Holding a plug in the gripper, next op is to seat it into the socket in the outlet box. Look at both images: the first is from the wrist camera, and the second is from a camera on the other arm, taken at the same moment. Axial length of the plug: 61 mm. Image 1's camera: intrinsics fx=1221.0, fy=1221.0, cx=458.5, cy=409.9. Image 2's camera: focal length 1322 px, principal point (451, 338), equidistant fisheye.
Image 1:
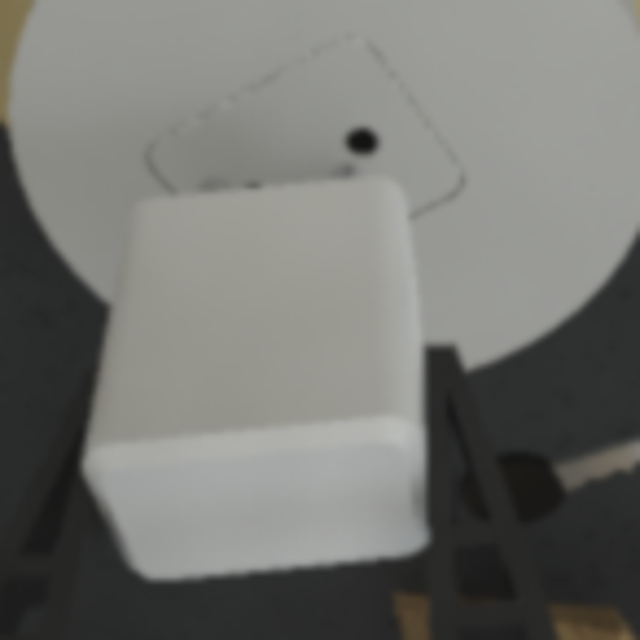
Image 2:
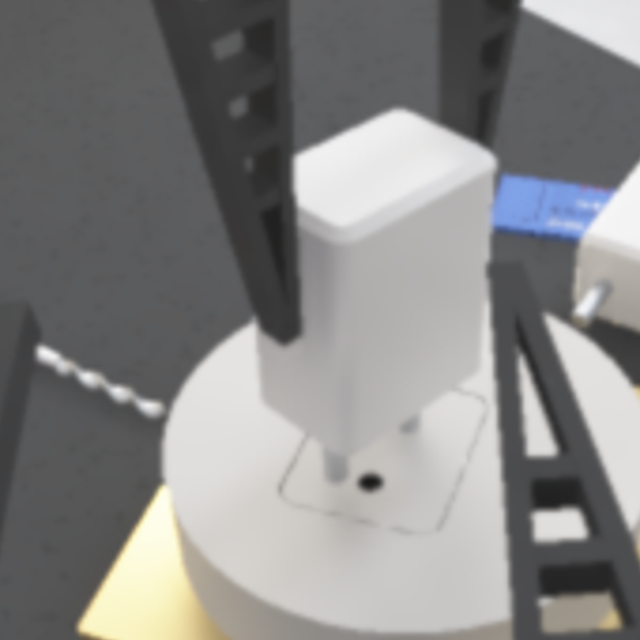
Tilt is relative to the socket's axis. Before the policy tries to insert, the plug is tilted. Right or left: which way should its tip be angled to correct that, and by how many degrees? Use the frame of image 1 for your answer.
Right, 2 degrees
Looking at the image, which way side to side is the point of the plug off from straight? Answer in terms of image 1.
Left
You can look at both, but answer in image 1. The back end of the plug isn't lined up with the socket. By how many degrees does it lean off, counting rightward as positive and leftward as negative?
+2°
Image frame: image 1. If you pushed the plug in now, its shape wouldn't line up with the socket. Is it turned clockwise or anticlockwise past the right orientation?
It's turned clockwise past it.
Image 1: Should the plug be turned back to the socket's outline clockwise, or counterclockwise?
counterclockwise
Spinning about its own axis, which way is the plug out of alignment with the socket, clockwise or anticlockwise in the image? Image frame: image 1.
It's out clockwise.
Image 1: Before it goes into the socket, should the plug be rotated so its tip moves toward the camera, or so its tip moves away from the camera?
It should be rotated so its tip moves toward the camera.
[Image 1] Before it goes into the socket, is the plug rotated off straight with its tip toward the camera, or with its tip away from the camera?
It's rotated with its tip away from the camera.
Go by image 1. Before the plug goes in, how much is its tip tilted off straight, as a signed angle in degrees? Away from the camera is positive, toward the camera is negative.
+2°
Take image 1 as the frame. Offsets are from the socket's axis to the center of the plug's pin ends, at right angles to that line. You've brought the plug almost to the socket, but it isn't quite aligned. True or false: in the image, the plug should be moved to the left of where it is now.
False
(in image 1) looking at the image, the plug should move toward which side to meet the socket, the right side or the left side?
the right side
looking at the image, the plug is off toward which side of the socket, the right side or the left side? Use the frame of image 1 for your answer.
the left side
